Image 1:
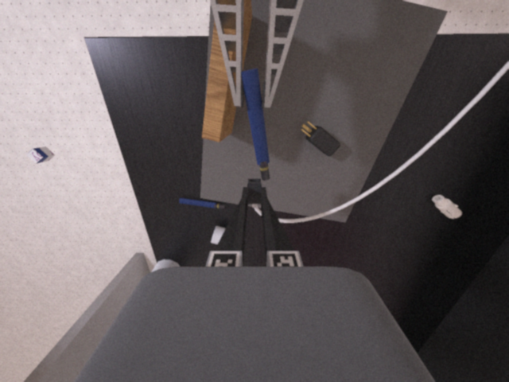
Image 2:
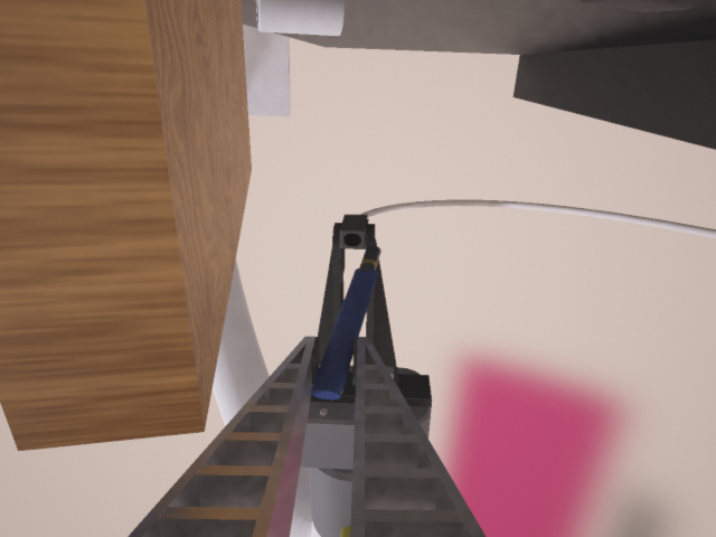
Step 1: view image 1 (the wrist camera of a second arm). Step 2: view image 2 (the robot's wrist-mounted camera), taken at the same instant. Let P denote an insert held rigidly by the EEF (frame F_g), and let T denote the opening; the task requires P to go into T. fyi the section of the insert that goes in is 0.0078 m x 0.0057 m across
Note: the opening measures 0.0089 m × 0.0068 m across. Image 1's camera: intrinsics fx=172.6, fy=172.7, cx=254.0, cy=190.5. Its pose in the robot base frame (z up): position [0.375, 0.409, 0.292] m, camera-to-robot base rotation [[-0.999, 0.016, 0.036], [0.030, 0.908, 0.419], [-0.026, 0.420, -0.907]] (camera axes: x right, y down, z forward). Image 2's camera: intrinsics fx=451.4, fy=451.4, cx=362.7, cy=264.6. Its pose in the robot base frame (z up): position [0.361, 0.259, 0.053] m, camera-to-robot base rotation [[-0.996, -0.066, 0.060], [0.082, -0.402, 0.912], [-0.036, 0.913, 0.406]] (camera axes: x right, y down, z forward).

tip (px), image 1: (265, 178)
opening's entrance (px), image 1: (254, 180)
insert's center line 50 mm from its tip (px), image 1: (257, 126)
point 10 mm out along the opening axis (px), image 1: (254, 170)
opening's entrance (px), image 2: (352, 240)
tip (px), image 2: (373, 250)
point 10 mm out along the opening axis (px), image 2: (351, 247)
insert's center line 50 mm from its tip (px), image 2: (349, 322)
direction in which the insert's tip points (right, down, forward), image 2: [0.22, -0.62, 0.75]
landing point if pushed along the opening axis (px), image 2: (373, 247)
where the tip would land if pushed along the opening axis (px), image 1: (265, 181)

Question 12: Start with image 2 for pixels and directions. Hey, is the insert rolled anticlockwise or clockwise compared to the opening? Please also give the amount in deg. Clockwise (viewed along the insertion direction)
anticlockwise, 5 degrees

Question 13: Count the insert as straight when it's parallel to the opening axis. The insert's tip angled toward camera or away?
toward

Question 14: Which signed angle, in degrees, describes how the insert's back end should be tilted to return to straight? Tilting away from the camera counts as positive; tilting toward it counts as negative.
-15°

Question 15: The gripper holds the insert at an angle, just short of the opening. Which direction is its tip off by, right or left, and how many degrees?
Right, 8 degrees

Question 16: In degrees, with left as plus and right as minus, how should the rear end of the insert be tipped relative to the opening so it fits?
-8°

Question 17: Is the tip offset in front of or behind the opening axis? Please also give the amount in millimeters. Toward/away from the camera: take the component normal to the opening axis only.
behind, 2.4 mm

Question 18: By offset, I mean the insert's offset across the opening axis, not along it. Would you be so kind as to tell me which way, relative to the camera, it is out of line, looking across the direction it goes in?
Away from the camera

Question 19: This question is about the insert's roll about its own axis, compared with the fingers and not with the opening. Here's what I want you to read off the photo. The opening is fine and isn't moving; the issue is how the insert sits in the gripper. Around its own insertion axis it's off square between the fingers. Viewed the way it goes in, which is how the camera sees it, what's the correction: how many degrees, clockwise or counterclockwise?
7 degrees clockwise

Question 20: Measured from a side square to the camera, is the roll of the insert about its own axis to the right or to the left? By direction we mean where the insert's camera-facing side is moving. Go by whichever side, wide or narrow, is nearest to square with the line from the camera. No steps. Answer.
left
